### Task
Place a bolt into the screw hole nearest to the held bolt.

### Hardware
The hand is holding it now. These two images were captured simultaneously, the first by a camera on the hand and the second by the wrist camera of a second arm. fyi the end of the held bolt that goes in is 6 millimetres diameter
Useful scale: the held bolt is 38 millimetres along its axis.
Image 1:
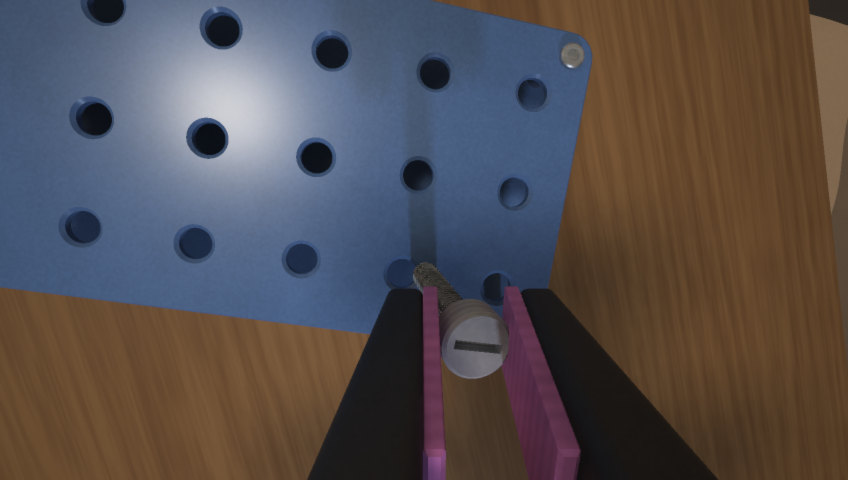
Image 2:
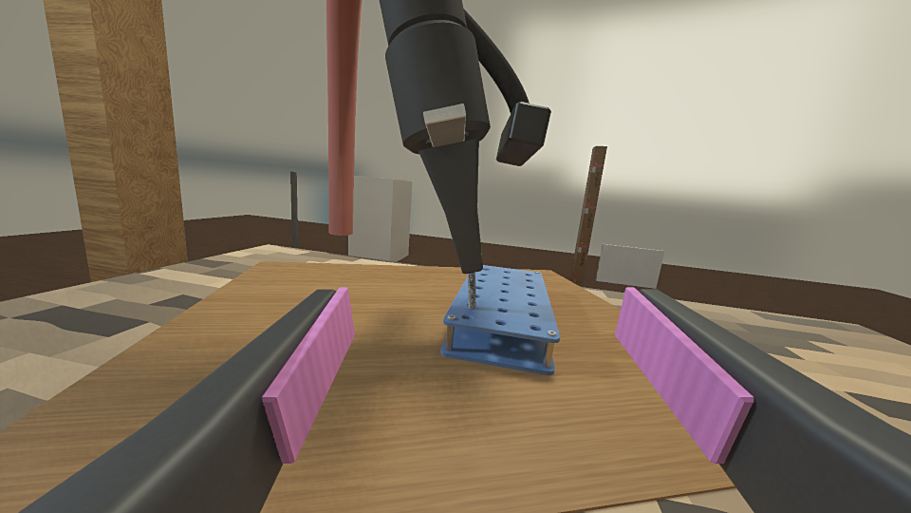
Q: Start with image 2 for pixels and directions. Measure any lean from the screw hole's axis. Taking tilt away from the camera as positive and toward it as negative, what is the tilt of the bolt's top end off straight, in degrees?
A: -6°
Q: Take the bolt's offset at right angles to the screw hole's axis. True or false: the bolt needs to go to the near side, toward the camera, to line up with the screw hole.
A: False
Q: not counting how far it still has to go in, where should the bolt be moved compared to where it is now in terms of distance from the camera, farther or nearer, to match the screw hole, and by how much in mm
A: farther, 5 mm
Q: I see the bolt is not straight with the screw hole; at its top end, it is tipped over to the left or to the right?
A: It is tipped to the left.
